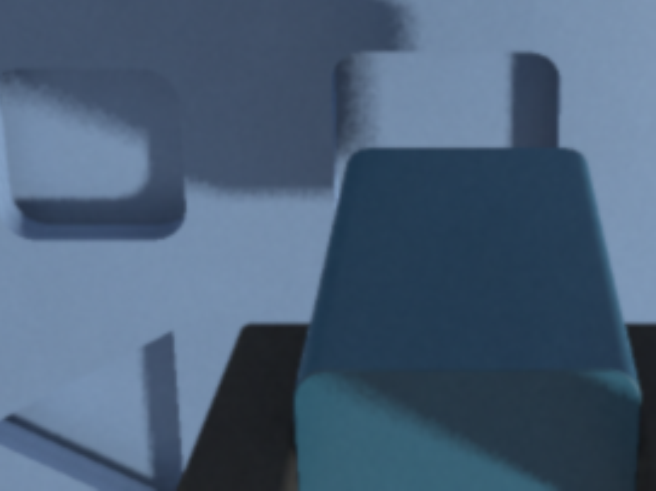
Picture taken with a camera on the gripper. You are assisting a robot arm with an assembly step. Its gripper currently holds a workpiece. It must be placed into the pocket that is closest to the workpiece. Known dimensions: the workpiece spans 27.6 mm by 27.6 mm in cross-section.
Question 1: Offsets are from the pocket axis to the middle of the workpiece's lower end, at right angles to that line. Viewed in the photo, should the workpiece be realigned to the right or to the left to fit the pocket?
Left
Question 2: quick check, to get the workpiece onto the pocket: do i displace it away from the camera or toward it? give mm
toward the camera, 2 mm
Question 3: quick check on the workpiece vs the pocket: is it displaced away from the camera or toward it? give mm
away from the camera, 2 mm
